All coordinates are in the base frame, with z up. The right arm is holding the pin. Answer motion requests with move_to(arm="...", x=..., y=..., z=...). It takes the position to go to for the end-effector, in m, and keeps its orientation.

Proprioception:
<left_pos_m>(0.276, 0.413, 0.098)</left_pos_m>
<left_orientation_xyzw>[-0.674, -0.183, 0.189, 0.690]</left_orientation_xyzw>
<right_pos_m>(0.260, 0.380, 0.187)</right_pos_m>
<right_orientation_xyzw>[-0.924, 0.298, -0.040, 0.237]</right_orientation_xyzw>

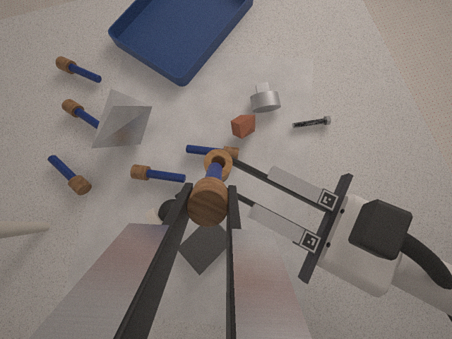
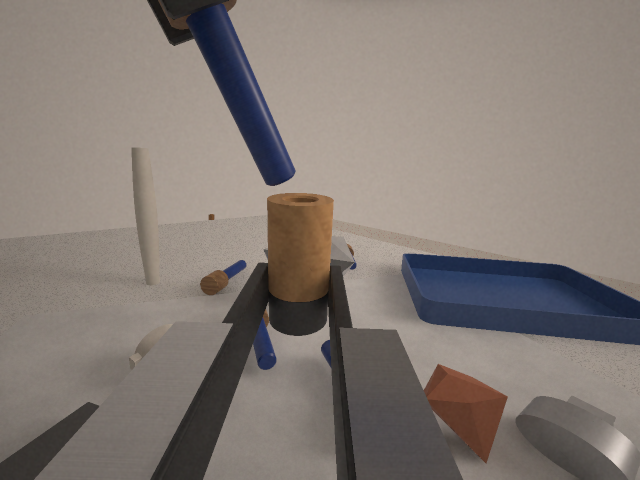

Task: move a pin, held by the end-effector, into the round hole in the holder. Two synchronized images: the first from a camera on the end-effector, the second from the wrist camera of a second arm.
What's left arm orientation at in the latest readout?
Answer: [-0.674, -0.183, 0.189, 0.690]
